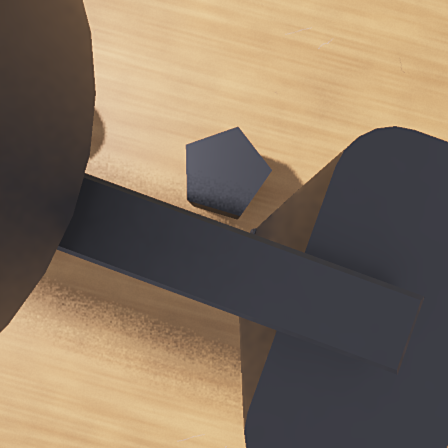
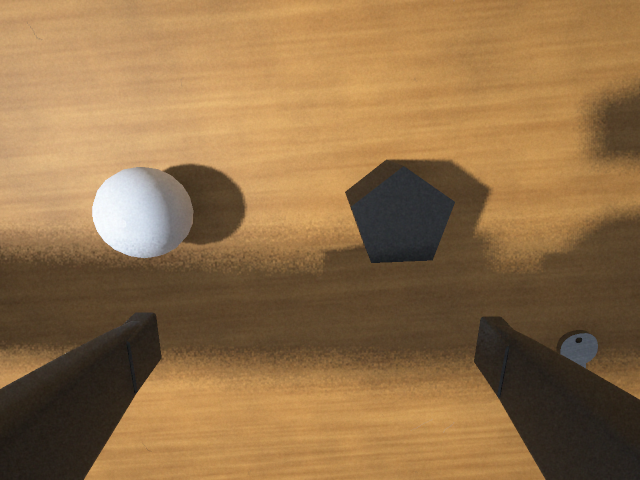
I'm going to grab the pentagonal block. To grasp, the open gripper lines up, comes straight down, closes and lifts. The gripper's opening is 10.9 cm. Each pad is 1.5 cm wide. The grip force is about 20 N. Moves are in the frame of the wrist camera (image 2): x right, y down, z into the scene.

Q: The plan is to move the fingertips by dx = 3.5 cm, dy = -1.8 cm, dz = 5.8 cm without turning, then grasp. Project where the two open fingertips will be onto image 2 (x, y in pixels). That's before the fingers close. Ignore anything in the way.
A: [280, 269] and [495, 272]

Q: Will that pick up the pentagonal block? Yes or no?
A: No

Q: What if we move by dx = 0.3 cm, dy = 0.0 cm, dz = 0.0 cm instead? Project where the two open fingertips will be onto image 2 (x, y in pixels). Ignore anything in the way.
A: [167, 336] and [484, 339]

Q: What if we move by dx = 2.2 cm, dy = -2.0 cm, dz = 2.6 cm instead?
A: [239, 271] and [501, 274]

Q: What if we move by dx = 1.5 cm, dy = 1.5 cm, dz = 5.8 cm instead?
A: [240, 334] and [456, 337]

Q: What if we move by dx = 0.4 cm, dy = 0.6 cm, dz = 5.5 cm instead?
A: [217, 318] and [436, 321]
